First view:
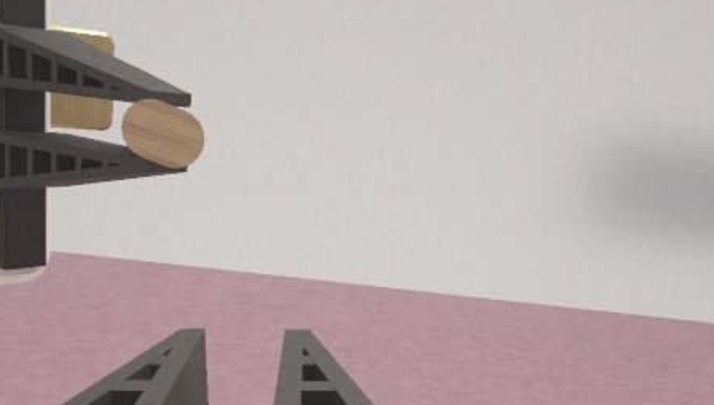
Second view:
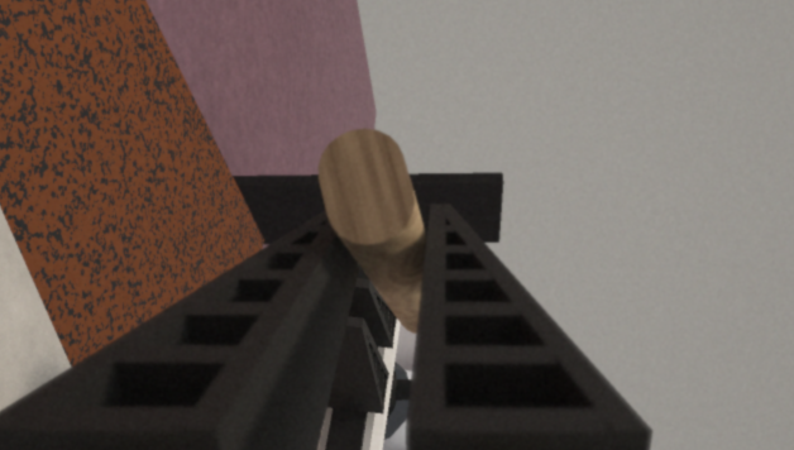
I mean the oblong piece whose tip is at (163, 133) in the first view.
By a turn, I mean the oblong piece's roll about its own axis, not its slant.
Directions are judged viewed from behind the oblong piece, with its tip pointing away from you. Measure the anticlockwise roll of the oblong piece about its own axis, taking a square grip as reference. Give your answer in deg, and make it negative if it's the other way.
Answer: 16.2
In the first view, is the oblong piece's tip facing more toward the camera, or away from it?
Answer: Toward
